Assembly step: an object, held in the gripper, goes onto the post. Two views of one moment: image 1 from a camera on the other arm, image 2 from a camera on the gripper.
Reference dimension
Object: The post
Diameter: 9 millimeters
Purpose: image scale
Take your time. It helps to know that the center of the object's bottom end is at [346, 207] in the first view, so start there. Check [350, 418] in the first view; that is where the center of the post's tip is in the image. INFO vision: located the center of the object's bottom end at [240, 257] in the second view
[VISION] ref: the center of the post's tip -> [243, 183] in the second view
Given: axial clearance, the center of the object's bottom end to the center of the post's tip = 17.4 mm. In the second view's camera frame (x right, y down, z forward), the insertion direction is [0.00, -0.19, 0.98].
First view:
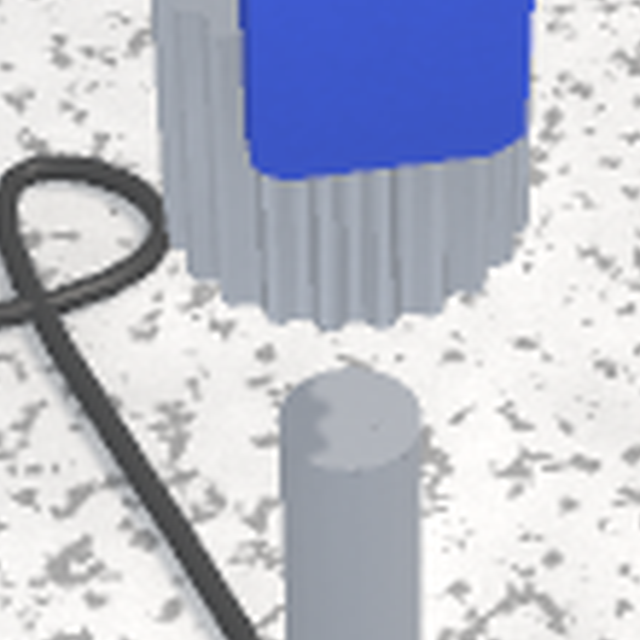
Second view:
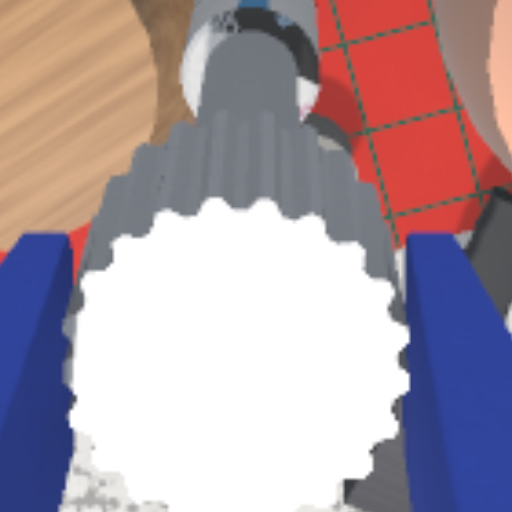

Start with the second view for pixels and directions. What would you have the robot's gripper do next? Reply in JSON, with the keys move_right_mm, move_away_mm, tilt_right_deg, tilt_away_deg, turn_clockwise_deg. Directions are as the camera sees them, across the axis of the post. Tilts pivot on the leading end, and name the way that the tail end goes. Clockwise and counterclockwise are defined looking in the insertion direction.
{"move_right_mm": -0.1, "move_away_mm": 0.0, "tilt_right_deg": 0, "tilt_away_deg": 0, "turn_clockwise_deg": 0}
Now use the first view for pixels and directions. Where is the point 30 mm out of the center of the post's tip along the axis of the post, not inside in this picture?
[343, 40]
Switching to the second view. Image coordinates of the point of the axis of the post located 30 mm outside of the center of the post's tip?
[234, 323]
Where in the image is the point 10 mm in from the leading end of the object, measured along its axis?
[237, 308]
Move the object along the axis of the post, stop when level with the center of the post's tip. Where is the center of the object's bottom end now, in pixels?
[244, 183]
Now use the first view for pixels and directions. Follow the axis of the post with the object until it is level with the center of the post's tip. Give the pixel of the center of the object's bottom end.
[349, 417]
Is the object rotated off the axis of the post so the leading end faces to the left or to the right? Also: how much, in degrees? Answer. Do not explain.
0°
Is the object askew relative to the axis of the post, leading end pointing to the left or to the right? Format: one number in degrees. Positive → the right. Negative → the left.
0
